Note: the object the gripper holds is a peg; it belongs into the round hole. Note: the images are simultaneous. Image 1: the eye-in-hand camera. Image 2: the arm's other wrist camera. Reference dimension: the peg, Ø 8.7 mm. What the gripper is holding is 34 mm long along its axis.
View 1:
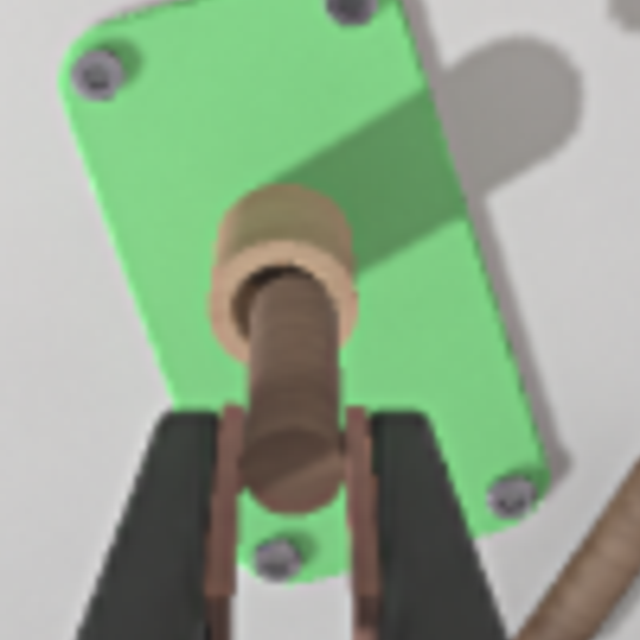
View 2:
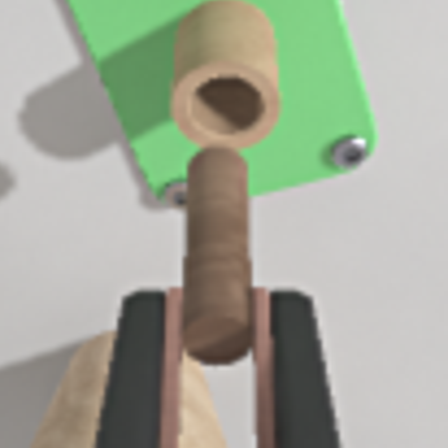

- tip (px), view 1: (294, 314)
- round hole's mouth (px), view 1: (282, 308)
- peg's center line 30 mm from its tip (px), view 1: (293, 450)
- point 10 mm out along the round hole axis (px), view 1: (282, 346)
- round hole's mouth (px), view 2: (225, 107)
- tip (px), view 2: (217, 170)
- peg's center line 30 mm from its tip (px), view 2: (217, 317)
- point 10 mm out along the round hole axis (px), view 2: (226, 147)
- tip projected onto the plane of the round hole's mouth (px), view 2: (217, 129)
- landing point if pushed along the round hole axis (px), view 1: (294, 277)
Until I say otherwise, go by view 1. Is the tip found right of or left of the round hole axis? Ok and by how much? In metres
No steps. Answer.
right, 0.0012 m
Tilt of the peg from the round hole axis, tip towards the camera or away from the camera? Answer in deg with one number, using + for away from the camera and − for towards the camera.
0
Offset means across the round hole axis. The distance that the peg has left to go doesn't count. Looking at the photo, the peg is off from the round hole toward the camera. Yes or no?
Yes
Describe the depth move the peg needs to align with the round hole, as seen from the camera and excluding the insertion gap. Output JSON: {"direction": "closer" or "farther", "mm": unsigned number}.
{"direction": "farther", "mm": 3.8}
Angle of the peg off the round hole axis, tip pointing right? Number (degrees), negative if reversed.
0
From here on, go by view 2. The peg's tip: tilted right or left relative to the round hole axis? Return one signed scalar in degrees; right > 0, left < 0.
0
